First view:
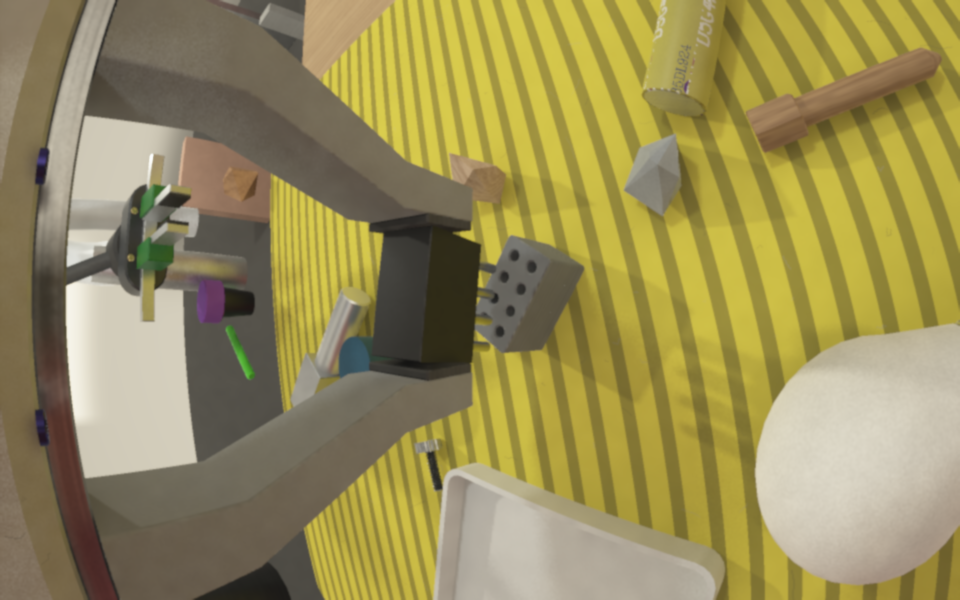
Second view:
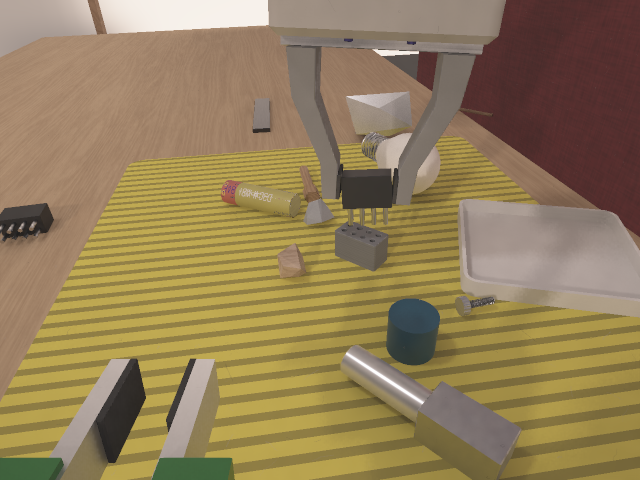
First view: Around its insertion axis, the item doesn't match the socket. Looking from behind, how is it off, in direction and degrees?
Counter-clockwise by 30.4°
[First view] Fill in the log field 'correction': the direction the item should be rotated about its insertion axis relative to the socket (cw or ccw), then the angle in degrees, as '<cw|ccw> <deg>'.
cw 30.4
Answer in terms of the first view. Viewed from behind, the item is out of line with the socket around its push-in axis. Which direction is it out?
Counterclockwise
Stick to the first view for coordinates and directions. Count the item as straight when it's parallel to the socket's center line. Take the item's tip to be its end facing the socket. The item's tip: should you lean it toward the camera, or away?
toward
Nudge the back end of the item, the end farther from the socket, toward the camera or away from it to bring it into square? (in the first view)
Away from it
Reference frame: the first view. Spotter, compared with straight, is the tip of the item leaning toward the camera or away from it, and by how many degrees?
Away from the camera, 8.3°
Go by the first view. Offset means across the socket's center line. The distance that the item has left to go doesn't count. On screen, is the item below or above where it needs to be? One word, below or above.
below
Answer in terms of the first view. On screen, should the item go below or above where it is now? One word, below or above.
above
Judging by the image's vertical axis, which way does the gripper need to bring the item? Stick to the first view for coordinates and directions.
Up
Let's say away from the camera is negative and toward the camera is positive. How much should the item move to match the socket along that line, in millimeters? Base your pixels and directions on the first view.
+2.4 mm
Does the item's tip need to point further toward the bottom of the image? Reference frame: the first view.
No
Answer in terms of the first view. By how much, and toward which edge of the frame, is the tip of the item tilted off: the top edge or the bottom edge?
4.7° toward the bottom edge
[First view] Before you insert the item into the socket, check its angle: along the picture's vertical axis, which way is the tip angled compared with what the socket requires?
Down
